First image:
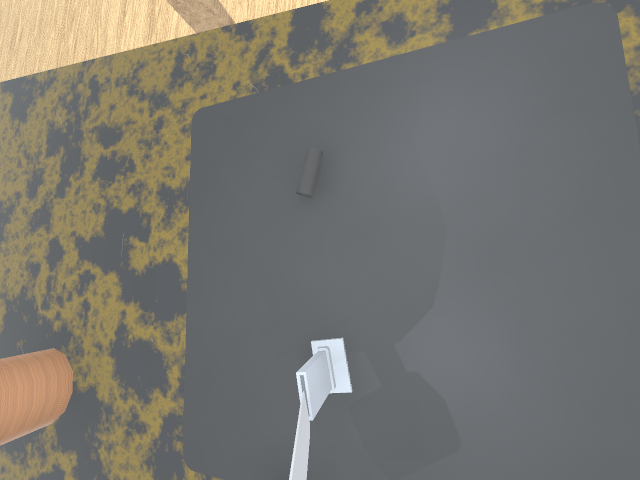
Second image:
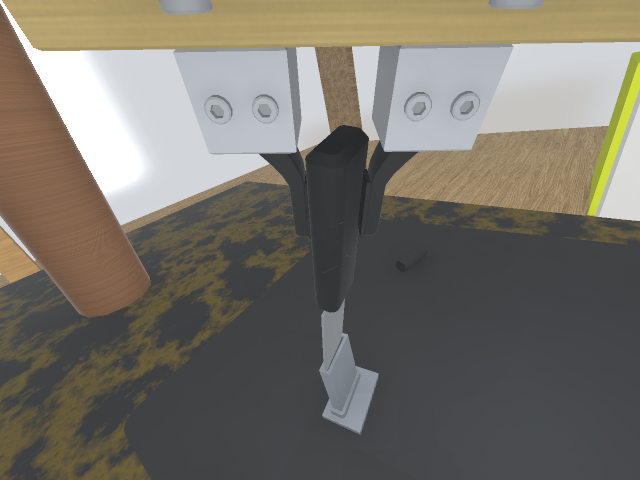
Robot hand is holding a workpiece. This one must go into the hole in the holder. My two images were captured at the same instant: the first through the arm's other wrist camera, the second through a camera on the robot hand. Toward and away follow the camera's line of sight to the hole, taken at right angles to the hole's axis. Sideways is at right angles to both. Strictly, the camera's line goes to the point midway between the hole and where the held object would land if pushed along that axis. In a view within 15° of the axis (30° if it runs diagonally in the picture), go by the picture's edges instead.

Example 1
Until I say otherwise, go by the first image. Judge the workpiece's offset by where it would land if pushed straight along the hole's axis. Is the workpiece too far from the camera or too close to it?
Too far from the camera, by 1.6 mm.
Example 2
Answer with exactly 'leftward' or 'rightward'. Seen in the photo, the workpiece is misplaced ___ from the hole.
rightward
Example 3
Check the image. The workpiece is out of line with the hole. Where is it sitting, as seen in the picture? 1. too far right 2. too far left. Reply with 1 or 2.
1
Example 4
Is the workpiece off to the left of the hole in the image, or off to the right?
It's off to the right.
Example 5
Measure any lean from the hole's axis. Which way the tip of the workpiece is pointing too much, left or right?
It points too much to the left.
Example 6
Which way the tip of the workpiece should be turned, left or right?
It should be turned to the right.
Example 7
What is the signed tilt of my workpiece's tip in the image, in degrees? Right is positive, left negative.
-17.7°
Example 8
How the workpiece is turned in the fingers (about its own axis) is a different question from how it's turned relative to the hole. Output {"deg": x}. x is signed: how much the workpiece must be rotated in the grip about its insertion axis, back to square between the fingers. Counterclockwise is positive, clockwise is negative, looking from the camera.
{"deg": 26.6}
